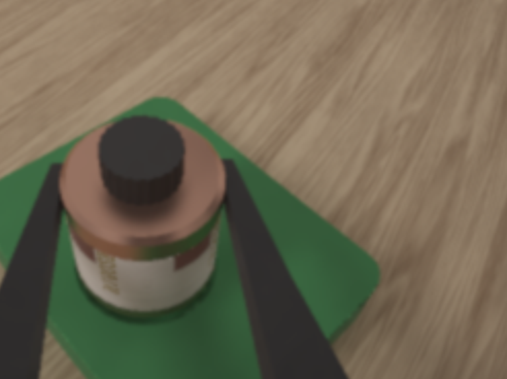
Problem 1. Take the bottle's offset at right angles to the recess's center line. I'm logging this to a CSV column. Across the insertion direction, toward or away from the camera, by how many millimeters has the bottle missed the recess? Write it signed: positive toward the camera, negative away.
3.8
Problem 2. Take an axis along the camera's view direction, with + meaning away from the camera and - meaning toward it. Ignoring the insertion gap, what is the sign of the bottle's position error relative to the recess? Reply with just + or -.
-
